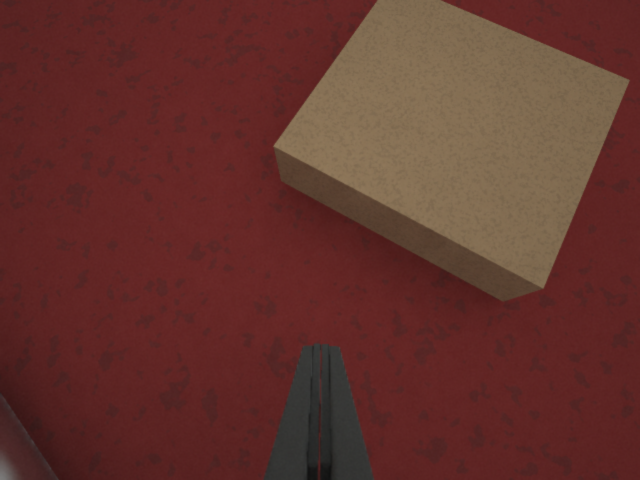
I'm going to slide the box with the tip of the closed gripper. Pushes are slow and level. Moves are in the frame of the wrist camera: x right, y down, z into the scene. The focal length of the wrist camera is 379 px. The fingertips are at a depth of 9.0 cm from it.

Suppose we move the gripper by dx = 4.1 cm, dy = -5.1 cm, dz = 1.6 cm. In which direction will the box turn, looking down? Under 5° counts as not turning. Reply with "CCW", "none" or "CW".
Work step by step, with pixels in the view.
The push goes from [321, 356] to [467, 158].
In the view, it goes mostly up.
The center of mass is at [445, 133]. Projected to the push's height, it's at [449, 126].
The push's line passes right of the center of mass.
Pushing up, right of the center of mass, turns it counterclockwise.
Answer: CCW
